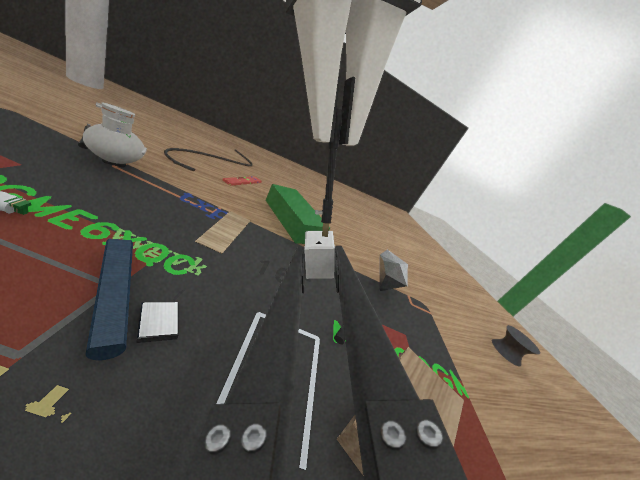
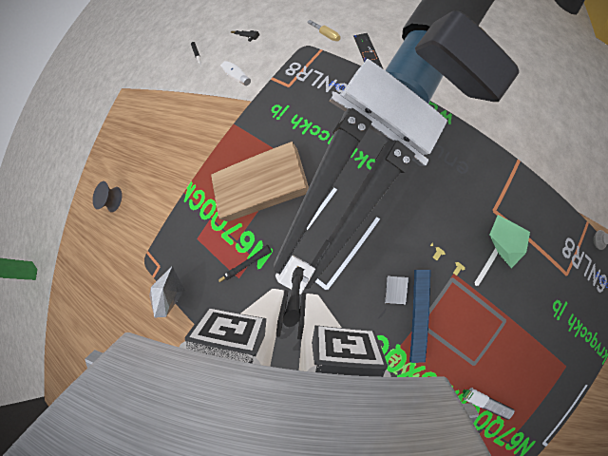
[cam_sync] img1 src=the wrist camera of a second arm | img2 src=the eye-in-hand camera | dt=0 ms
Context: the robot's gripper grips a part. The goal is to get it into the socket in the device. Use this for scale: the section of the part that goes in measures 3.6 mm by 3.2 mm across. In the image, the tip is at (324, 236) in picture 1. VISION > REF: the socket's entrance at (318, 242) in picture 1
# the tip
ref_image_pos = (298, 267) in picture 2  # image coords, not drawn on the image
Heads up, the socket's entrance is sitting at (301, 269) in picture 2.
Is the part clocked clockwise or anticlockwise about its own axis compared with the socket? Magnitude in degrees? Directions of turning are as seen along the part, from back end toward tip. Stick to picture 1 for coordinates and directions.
Can't tell exactly from this view: probably between 6 degrees clockwise and 37 degrees anticlockwise. A closer look or another angle would help.
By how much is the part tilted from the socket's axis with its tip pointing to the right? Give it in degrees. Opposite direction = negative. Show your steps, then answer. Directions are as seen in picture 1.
Tip at (324, 236)
50 mm back along its center line: (333, 145)
If it were straight, that would be at (324, 147)
The difference has a component of 10.1 px to the right
At about 1.98 px/mm, that's 10.1 / 1.98 = 5.1 mm
Its back end leans asin(5.1 / 50) = 6° that way, so its tip points to the left
=> -6
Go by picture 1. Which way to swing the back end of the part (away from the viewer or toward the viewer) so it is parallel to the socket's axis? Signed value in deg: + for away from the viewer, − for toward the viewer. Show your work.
If it were straight, the part would be seen about 58° from end-on
It's seen about 73° from end-on
Its back end leans 73 - 58 = 15° away from the viewer, so its tip points toward the viewer
=> -15
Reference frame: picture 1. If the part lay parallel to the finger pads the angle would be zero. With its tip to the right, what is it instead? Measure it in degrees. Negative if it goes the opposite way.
0
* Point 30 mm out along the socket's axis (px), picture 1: (317, 196)
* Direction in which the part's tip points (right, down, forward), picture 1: [-0.09, 0.95, 0.30]
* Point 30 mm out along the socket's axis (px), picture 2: (311, 278)
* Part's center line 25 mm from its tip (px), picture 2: (296, 282)
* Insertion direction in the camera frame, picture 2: [-0.19, -0.03, 0.98]
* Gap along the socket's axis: 4.9 mm
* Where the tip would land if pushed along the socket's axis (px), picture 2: (297, 266)
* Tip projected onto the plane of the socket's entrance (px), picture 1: (324, 243)
